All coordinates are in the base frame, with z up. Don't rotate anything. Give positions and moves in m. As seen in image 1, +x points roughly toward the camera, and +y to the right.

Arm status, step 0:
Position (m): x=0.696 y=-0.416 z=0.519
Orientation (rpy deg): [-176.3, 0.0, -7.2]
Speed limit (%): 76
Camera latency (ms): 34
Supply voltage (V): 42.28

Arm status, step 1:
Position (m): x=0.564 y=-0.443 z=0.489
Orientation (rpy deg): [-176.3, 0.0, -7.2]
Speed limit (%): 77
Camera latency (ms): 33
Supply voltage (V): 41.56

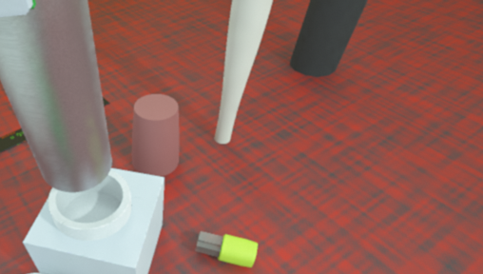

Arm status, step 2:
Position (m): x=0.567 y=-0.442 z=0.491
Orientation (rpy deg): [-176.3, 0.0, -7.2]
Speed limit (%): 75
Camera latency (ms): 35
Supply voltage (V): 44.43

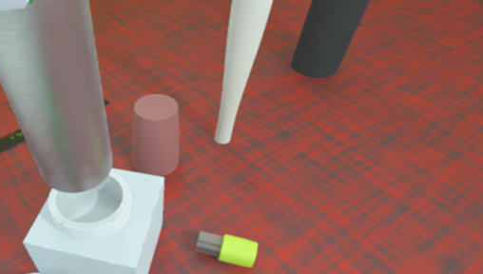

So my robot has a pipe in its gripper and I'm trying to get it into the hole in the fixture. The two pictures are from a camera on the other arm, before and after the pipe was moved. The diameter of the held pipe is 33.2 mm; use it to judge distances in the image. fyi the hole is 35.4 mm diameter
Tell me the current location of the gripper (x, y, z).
x=0.567 y=-0.442 z=0.491
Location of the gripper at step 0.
x=0.696 y=-0.416 z=0.519
